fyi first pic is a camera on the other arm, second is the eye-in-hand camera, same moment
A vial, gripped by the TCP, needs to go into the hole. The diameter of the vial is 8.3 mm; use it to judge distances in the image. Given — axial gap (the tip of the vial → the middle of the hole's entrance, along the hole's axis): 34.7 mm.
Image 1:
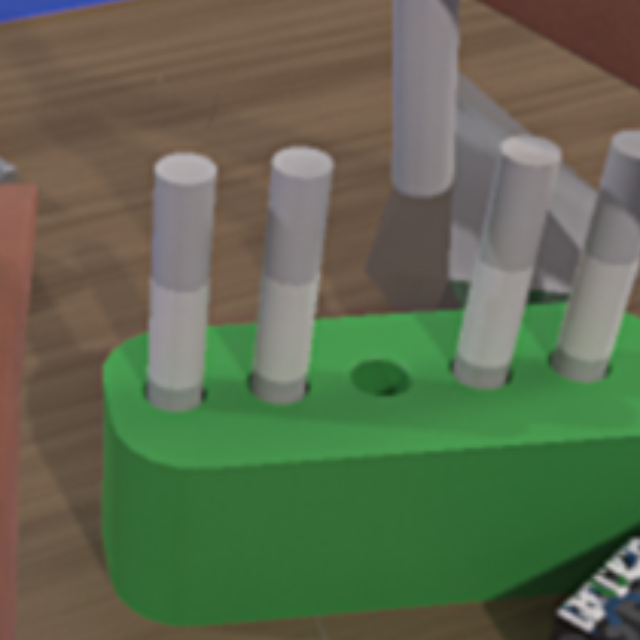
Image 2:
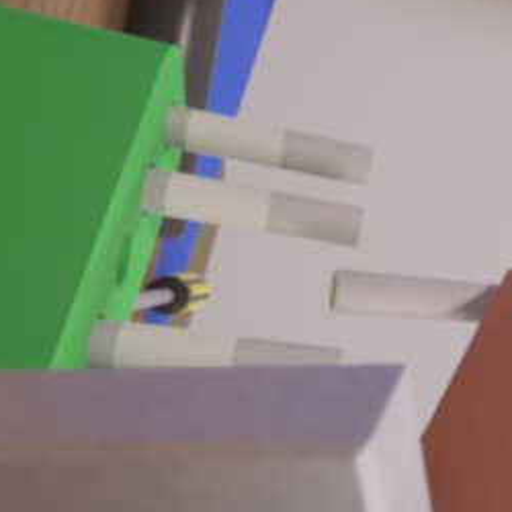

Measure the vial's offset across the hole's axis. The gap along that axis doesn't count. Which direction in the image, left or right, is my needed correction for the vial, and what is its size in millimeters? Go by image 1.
Left, 1.2 mm
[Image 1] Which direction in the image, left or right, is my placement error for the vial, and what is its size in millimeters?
Right, 1.2 mm
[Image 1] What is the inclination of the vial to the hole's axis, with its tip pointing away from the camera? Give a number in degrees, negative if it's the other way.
-1
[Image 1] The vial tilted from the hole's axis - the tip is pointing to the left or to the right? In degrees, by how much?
8° right
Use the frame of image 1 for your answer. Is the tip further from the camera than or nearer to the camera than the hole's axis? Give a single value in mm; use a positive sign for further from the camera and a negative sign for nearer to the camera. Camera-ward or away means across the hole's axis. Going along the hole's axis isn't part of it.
-1.5
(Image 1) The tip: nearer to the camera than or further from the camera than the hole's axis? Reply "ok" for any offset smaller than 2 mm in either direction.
ok
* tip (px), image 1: [422, 183]
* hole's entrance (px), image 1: [380, 376]
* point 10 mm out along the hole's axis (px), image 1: [389, 323]
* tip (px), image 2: [333, 290]
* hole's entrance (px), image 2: [124, 261]
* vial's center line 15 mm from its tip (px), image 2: [413, 297]
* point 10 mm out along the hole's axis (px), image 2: [188, 271]
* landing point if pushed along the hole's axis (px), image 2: [122, 259]
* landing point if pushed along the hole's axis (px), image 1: [387, 383]
